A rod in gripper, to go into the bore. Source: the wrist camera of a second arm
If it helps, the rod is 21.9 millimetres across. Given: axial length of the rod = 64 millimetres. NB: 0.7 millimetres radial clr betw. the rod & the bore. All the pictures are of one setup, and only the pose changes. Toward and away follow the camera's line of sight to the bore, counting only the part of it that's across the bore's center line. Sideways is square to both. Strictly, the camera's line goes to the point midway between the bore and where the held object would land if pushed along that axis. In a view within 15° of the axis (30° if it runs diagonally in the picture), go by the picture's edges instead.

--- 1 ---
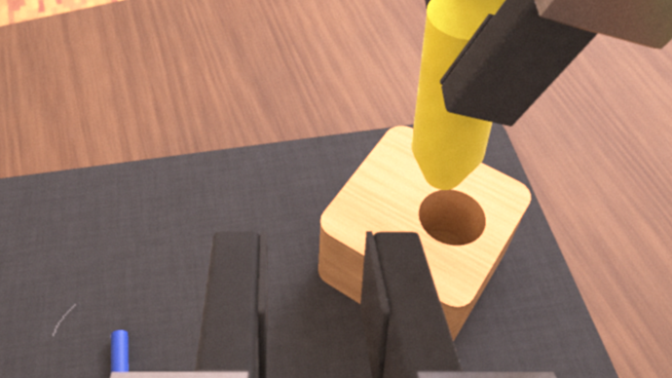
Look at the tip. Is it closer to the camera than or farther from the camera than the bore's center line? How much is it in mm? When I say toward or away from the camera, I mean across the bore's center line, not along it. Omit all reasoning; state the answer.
closer, 3.0 mm

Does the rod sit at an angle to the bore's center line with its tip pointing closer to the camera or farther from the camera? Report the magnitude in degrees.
closer, 3°
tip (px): [442, 175]
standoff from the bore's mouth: 25.4 mm

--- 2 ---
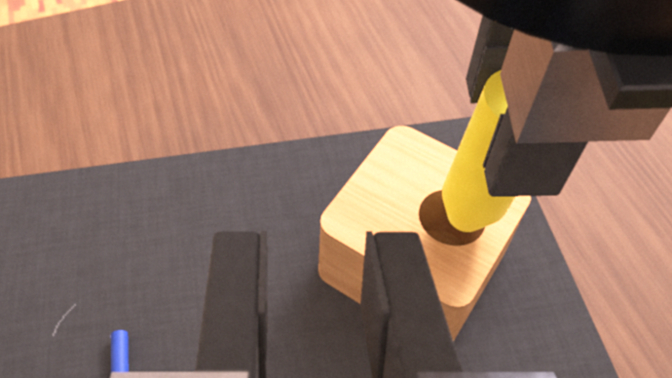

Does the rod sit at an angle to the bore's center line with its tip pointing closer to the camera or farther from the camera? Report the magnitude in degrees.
farther, 1°
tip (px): [465, 216]
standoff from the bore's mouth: 1.7 mm

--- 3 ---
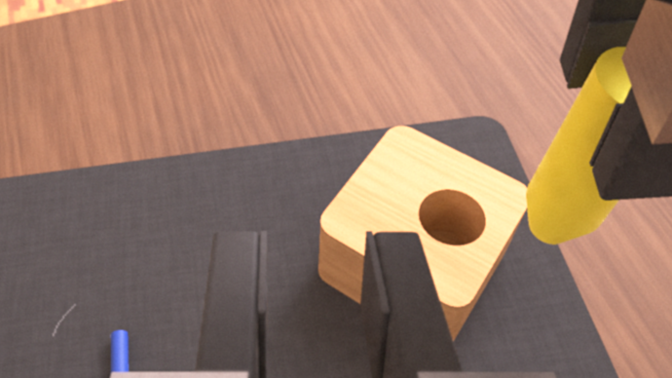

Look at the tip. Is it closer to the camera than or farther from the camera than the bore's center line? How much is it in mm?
closer, 6.5 mm

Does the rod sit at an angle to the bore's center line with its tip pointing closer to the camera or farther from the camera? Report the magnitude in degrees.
closer, 2°
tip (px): [549, 226]
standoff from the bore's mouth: 25.3 mm

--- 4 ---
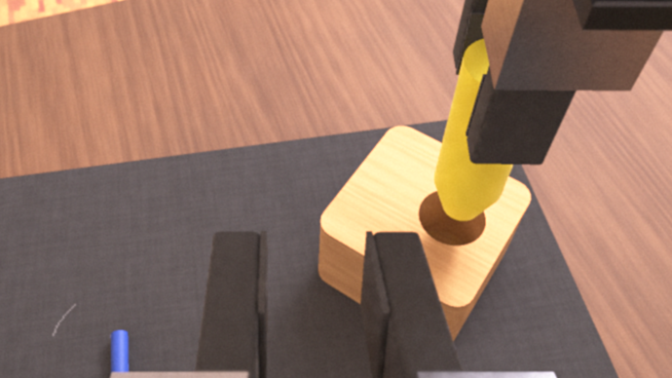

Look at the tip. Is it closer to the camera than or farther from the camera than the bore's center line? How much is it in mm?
closer, 0.9 mm

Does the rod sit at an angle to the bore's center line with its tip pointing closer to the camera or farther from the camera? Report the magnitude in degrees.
closer, 3°
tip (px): [460, 206]
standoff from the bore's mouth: 9.0 mm

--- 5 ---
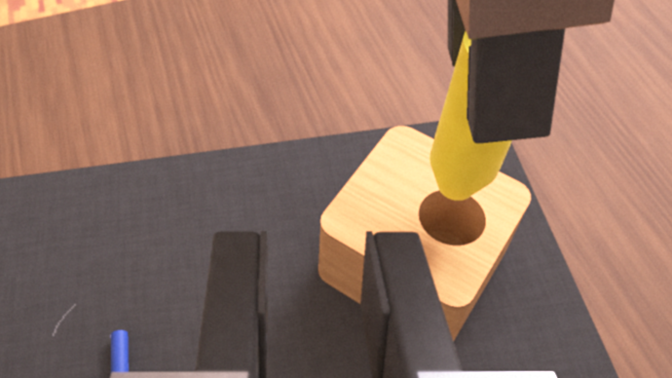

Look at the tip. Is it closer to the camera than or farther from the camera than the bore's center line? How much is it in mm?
farther, 2.4 mm

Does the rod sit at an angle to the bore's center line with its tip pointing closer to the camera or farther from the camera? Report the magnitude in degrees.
closer, 1°
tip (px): [455, 185]
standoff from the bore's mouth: 14.9 mm

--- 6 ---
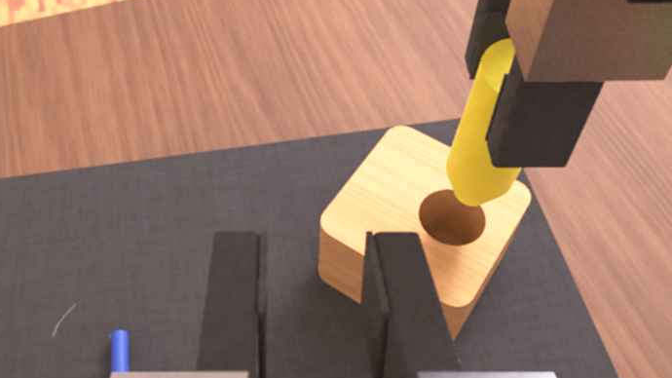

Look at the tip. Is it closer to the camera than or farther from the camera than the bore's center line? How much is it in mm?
farther, 5.4 mm

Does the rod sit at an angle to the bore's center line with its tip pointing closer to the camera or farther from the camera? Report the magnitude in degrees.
farther, 4°
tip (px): [471, 190]
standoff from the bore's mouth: 10.9 mm

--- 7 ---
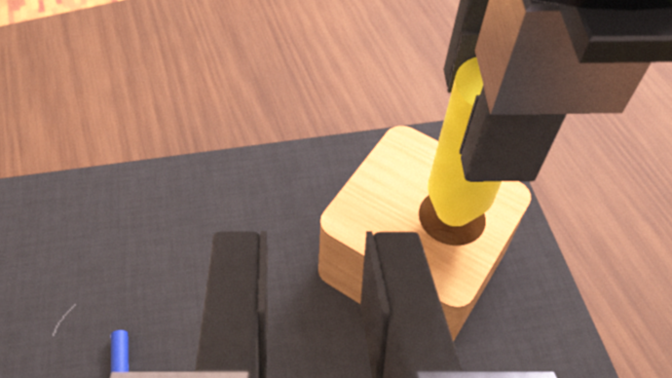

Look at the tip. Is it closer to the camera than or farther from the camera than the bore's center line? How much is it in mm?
0.0 mm

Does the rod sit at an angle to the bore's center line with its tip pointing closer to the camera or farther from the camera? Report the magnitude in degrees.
0°
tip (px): [453, 211]
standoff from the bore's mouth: 3.5 mm

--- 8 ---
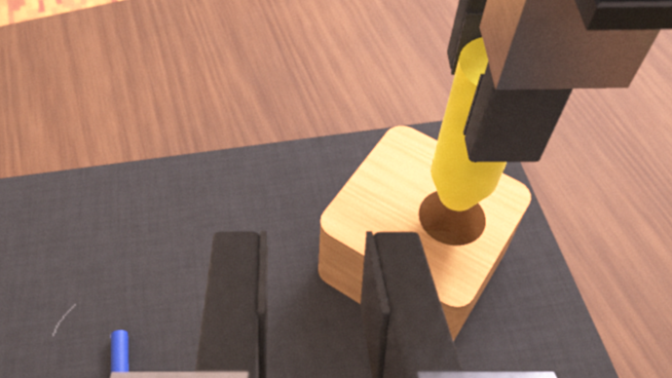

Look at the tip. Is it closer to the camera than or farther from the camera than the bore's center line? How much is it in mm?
farther, 3.9 mm

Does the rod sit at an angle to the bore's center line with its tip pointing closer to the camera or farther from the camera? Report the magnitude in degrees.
0°
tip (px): [457, 196]
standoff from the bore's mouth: 7.3 mm
